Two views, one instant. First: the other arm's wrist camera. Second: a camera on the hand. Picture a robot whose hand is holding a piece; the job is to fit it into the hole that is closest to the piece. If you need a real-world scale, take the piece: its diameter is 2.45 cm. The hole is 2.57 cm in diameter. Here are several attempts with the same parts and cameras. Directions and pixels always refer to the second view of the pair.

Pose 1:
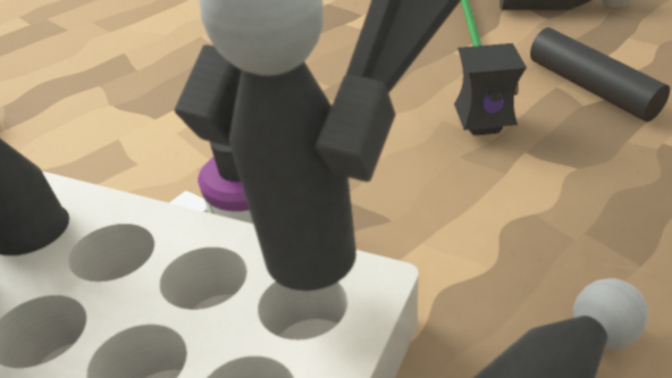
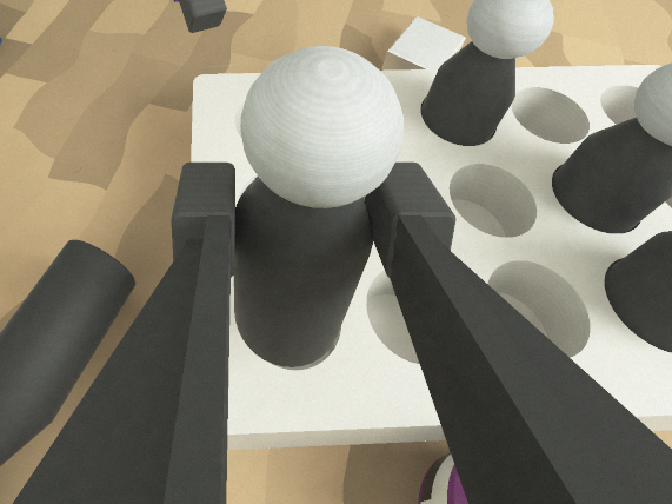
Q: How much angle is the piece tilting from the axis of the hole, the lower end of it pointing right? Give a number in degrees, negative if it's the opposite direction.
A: +1.1
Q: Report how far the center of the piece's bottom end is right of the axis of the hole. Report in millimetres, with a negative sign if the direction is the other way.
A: -1.5
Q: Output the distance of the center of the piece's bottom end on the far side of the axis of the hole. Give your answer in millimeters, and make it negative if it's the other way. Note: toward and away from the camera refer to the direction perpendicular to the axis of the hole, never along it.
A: -4.8
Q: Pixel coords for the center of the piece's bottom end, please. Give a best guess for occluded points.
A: (287, 310)
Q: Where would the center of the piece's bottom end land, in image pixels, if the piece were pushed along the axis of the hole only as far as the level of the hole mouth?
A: (282, 332)

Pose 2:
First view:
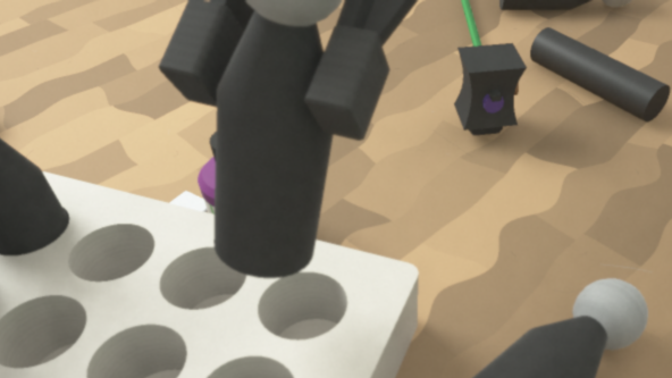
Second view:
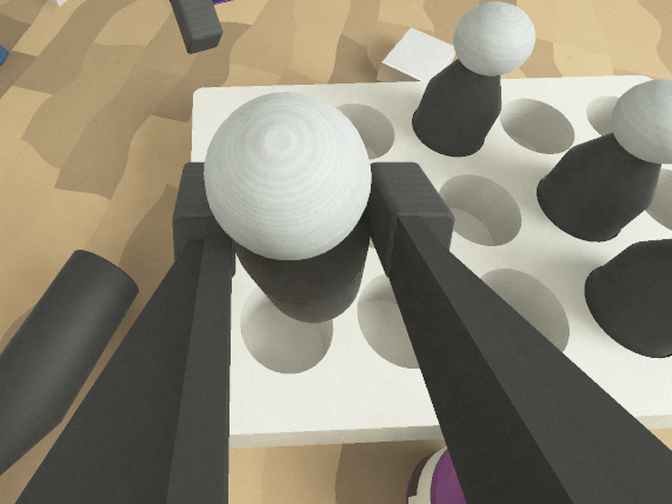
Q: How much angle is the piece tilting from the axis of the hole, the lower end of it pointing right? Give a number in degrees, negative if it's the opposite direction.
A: +5.8
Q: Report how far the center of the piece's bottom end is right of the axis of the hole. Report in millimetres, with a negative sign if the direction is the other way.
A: +2.7
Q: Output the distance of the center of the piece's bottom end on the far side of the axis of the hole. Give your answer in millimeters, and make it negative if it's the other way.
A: +5.8
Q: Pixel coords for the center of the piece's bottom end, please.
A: (310, 268)
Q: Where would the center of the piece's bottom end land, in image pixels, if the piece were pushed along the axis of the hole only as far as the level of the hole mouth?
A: (301, 305)

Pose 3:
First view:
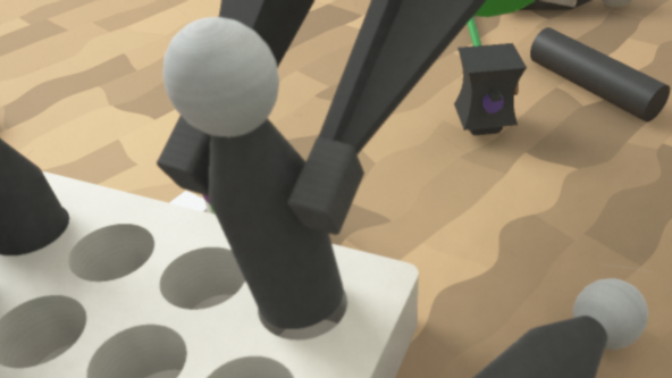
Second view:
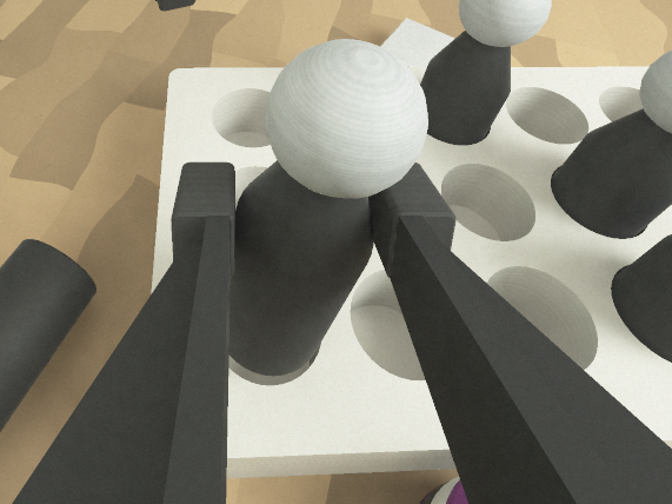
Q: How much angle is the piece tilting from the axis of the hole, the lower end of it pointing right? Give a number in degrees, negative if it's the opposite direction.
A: -4.6
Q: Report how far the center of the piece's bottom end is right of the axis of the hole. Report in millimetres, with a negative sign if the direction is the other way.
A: 0.0
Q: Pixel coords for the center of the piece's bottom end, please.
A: (268, 318)
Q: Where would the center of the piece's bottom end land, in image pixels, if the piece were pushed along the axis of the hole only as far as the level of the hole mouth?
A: (267, 324)

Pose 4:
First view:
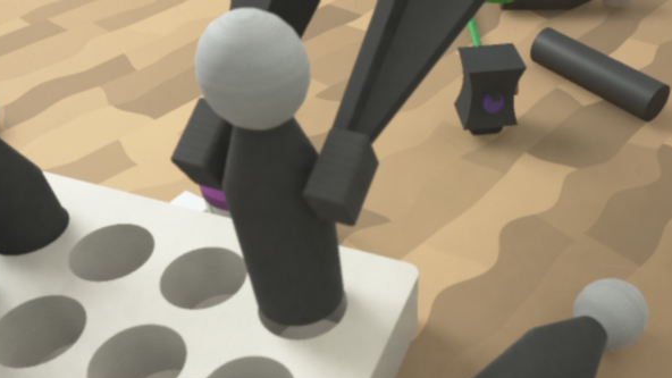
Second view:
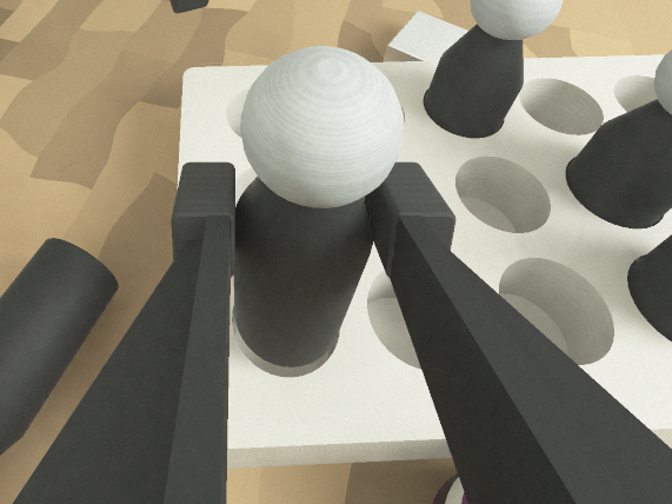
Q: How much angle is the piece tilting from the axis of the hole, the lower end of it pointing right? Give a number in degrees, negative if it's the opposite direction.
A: 0.0
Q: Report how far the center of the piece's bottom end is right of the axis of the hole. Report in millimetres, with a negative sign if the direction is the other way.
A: 0.0
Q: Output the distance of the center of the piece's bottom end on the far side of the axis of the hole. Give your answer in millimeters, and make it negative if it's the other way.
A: 0.0
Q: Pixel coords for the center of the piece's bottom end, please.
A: (287, 310)
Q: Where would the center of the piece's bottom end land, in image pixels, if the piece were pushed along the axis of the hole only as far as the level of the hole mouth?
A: (285, 318)

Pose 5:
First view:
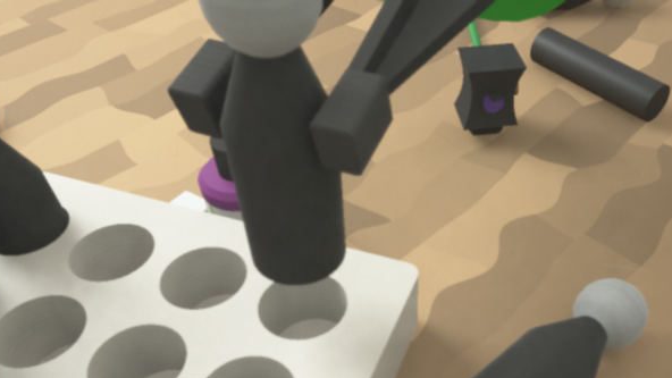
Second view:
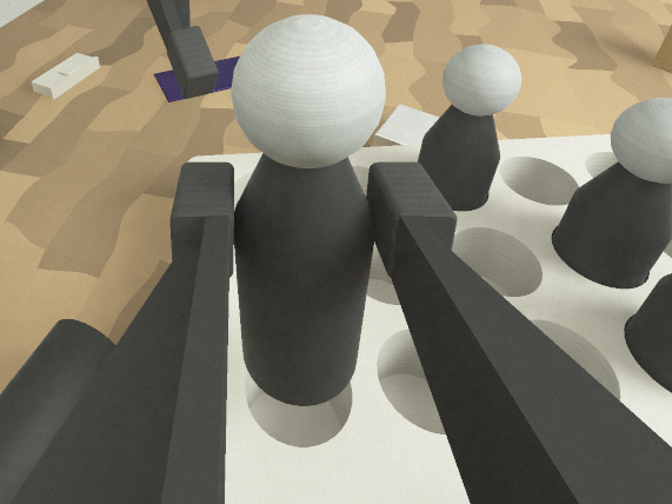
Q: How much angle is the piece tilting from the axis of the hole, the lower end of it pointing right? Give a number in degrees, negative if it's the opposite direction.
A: +2.2
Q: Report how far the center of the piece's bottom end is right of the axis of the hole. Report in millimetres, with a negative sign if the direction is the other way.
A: -0.7
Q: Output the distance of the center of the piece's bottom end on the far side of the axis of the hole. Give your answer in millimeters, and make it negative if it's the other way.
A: -1.9
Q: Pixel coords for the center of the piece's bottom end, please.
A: (299, 347)
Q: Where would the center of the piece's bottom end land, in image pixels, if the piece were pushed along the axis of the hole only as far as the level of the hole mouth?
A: (294, 394)

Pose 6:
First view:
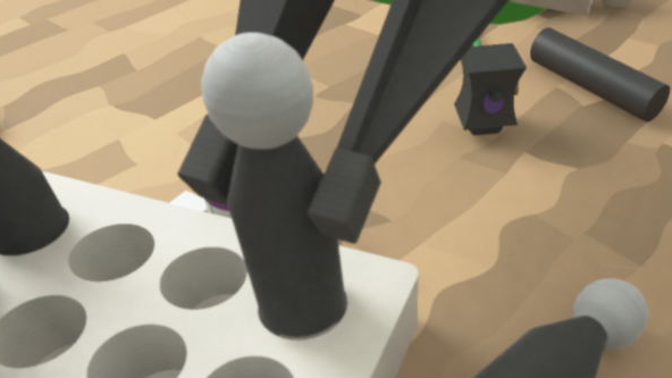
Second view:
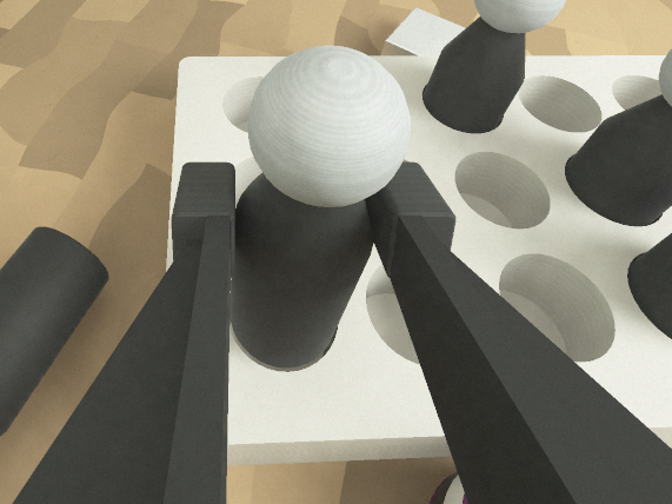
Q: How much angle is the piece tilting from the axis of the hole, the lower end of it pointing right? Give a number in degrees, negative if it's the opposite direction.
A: 0.0
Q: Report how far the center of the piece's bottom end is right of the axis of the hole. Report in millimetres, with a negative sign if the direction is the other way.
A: -0.1
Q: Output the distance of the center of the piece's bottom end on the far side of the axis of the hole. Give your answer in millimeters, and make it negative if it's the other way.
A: 0.0
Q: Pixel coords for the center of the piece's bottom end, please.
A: (282, 311)
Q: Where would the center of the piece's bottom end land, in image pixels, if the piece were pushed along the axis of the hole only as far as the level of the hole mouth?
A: (282, 311)
